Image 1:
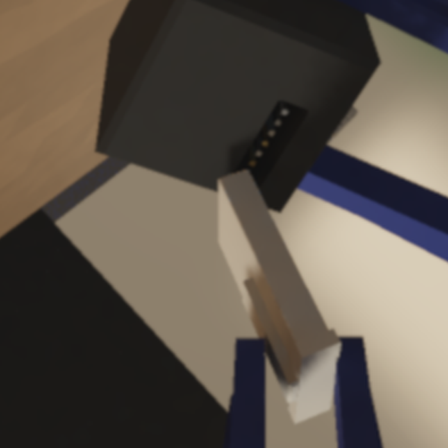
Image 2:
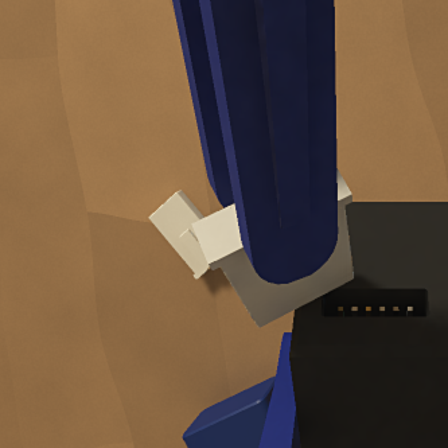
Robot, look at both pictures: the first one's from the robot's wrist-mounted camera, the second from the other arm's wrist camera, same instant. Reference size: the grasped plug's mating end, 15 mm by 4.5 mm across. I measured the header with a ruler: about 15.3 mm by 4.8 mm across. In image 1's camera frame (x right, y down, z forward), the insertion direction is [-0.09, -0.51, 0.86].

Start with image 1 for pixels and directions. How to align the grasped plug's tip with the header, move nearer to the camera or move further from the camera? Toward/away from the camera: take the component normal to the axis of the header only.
Nearer
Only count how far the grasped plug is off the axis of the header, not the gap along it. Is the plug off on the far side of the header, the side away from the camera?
Yes
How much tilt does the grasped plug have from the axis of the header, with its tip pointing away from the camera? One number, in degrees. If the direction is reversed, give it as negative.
-12
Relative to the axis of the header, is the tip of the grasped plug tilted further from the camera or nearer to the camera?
Nearer
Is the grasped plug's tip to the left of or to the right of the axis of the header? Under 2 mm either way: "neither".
Left
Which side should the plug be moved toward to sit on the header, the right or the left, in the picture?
right
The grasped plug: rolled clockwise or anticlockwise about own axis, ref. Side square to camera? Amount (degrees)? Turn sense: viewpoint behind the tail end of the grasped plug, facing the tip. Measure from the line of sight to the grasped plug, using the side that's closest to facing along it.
15° clockwise
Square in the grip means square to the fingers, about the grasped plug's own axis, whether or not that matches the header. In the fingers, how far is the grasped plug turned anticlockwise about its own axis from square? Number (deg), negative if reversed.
-3
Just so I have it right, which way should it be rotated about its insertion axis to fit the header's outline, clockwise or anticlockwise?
Clockwise
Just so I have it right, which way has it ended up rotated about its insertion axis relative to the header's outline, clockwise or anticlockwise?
Anticlockwise
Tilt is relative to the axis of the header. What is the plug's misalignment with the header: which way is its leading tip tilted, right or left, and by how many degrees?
Left, 18 degrees
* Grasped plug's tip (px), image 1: (232,206)
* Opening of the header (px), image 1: (269,145)
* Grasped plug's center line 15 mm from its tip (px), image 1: (273,293)
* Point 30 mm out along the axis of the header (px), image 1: (290,316)
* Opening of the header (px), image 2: (375,302)
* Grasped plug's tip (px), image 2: (301,289)
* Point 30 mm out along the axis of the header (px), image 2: (374,140)
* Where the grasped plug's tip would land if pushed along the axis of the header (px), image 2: (302,298)
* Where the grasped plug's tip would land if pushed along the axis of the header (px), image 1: (231,196)
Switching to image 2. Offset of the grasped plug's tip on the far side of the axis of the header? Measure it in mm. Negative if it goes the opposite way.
1.6
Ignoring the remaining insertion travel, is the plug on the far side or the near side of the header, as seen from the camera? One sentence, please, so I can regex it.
It is on the far side.
